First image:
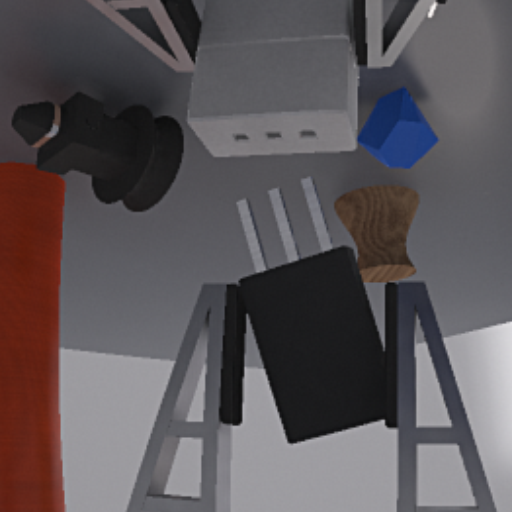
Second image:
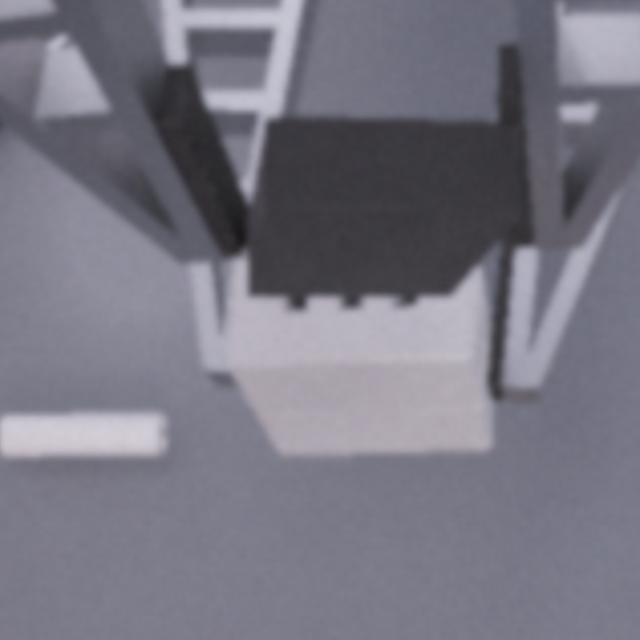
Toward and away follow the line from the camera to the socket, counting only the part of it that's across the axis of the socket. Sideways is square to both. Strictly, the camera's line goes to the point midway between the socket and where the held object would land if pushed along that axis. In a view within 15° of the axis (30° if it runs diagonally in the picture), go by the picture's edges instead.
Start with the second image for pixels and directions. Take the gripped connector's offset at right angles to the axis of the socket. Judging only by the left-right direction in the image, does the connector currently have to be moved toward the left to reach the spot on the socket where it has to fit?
No

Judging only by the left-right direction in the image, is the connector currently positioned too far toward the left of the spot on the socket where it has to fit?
Yes

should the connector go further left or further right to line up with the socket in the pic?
further right

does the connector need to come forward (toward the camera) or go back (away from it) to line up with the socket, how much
back, 2.8 mm

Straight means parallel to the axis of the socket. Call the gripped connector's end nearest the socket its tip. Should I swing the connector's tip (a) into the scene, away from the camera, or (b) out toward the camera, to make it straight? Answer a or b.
b

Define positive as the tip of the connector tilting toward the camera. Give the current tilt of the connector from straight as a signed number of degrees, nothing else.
-18.7

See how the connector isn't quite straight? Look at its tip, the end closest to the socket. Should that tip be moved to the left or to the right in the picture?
Right

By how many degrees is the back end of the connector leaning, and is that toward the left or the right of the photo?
10.4°, toward the right.

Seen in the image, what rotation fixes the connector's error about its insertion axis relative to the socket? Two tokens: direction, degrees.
clockwise 3.7

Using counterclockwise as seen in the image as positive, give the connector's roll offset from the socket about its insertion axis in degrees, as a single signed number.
3.7
